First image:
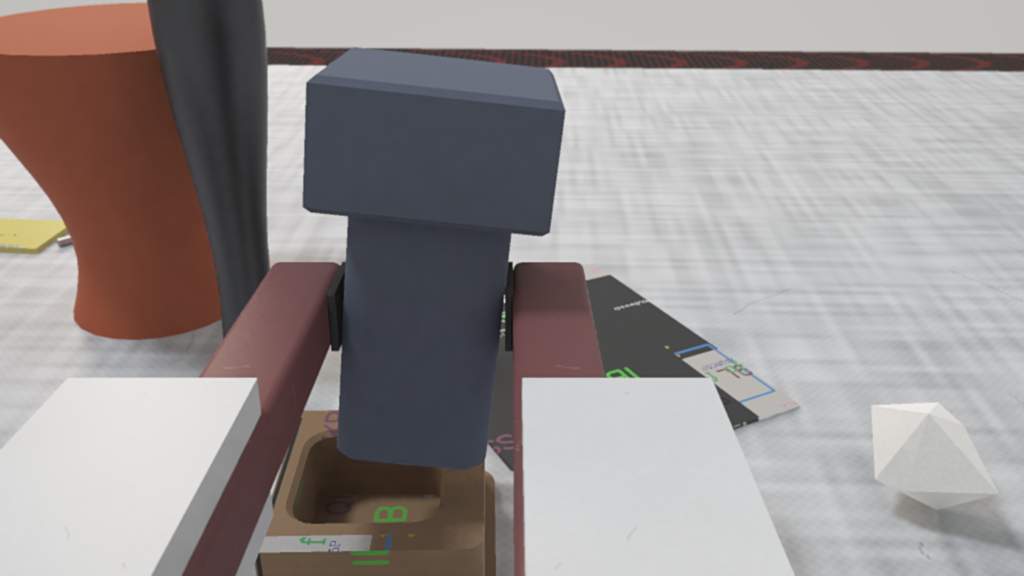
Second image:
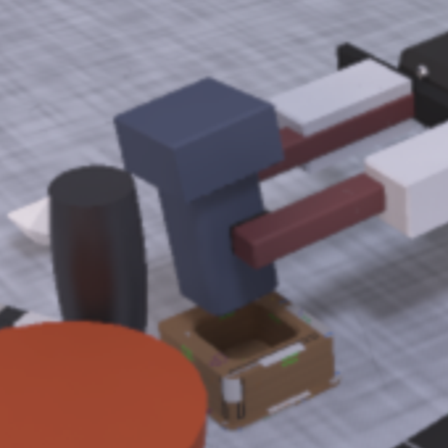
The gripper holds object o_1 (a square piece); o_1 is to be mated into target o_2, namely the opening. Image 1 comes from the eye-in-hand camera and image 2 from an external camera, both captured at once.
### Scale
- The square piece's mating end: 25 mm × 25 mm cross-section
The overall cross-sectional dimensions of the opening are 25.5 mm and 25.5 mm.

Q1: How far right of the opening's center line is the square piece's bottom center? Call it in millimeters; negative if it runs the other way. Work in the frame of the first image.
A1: 8.4
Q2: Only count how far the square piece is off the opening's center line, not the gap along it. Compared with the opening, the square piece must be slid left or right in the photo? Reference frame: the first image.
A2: Left
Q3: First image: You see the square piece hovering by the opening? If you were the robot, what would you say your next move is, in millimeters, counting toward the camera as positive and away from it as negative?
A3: -1.7 mm
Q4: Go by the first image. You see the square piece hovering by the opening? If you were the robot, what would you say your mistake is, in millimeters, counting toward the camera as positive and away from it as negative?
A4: +1.7 mm
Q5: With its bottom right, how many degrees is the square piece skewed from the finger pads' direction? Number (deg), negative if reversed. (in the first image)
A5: -6.3
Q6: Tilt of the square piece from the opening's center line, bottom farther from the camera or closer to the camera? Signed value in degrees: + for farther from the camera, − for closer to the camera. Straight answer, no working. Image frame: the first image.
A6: -4.0
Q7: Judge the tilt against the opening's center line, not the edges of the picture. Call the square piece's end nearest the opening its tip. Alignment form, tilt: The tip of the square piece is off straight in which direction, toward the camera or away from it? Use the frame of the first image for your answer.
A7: The tip is off straight by 4.0° toward the camera.
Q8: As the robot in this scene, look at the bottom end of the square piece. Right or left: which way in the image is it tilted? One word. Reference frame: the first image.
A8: left
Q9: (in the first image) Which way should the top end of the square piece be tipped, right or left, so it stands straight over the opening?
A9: It should be tipped left.
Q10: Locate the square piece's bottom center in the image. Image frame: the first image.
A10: (416, 429)
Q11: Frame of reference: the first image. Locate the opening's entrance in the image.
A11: (371, 472)
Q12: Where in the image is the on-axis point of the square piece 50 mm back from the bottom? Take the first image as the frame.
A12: (438, 150)
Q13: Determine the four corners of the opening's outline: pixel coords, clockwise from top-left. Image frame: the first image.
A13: (312, 432), (444, 430), (438, 518), (286, 520)
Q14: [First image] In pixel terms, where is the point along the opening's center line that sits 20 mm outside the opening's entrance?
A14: (363, 378)
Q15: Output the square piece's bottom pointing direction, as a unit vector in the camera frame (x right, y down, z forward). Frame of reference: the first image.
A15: [-0.11, 0.93, 0.36]
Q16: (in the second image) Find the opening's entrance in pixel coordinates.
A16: (245, 328)
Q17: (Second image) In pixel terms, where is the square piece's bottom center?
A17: (229, 290)
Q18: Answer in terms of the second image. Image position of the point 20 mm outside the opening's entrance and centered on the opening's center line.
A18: (242, 273)
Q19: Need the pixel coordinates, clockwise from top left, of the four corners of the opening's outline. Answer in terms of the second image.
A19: (188, 325), (254, 297), (302, 331), (235, 361)
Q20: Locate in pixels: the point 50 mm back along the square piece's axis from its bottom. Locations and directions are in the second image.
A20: (199, 146)
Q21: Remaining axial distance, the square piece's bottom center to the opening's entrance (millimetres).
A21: 9.7 mm
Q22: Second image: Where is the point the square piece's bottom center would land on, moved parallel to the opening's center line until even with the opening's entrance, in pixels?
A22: (231, 316)
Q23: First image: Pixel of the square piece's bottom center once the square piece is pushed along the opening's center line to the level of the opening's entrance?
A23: (418, 473)
